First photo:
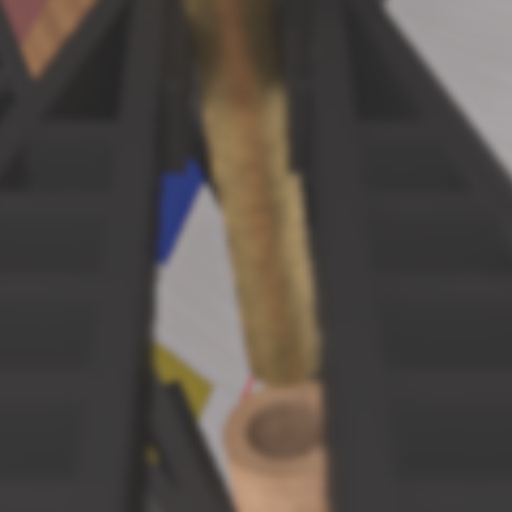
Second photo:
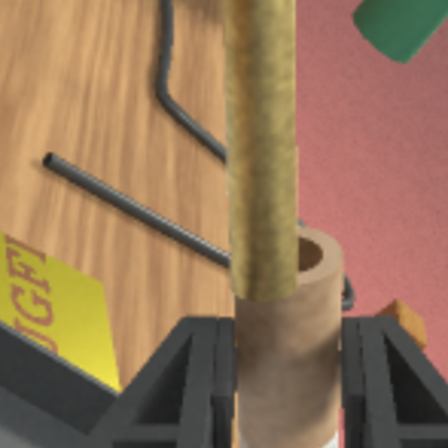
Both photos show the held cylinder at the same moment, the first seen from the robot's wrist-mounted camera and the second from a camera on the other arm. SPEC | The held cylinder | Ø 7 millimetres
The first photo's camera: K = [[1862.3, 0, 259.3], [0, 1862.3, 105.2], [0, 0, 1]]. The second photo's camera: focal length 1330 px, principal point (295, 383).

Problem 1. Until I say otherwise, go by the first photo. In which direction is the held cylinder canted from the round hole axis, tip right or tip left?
left

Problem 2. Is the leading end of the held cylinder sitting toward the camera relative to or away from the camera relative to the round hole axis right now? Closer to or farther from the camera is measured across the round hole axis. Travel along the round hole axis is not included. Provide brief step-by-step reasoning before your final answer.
The first photo: tip at (283, 359), round hole at (288, 428)
The second photo: tip at (263, 286), round hole at (287, 254)
Let g be the gap along the axis, d the offset away from the first photo's camera, and s the offset to the right in the first photo
s ≈ 0.9 mm
In the first photo it looks 6.4 mm out along the axis: 0.7 g + 0.71 d = 6.4
In the second photo it looks -3.4 mm out along the axis: 0.84 g - 0.53 d + 0.11 s = -3.4
Solving: g = 0.9 mm, d = 8.1 mm
Final answer: away

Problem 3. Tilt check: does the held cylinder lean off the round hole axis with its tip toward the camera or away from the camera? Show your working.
If it were straight, the held cylinder would be seen about 47° from end-on
It's seen about 39° from end-on
Its tail end leans 47 - 39 = 8° toward the camera, so its tip points away from the camera
Final answer: away
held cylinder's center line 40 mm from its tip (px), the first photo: (237, 44)
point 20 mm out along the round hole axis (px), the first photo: (254, 264)
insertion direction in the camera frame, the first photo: [0.15, 0.80, 0.58]
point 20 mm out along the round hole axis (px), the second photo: (286, 87)
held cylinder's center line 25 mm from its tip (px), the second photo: (259, 53)
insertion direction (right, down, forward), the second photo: [0.00, 0.79, 0.62]
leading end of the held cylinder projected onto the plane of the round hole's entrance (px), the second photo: (263, 293)
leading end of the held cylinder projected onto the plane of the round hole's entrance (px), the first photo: (285, 366)
